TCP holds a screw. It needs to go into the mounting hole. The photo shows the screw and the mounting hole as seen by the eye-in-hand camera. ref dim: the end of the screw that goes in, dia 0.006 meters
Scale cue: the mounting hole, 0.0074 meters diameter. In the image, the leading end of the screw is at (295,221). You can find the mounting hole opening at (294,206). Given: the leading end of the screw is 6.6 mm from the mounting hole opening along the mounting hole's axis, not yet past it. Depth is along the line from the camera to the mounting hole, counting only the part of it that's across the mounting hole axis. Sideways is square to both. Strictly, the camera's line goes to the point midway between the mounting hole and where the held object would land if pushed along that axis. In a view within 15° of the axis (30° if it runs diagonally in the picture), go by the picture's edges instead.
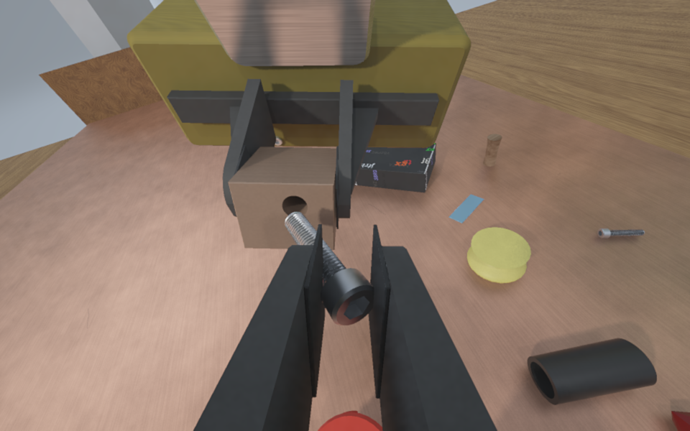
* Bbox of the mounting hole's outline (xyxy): [282, 195, 307, 217]
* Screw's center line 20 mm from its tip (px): (326,265)
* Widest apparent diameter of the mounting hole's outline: 26 px
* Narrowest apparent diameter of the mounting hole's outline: 21 px
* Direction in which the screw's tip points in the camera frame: [-0.48, -0.46, 0.75]
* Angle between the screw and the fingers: 30°
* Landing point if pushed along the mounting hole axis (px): (299,208)
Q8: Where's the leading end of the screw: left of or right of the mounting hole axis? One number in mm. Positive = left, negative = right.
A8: -1
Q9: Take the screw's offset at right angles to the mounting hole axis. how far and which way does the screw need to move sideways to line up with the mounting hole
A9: 1 mm left
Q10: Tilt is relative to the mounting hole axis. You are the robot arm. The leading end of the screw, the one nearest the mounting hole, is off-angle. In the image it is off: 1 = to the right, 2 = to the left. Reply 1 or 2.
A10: 2
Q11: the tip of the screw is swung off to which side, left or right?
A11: left
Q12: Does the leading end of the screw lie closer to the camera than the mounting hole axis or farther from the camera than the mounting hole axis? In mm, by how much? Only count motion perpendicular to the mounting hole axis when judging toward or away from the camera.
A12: 0 mm
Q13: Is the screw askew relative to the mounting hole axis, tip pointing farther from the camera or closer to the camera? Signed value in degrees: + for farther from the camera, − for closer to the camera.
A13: +12
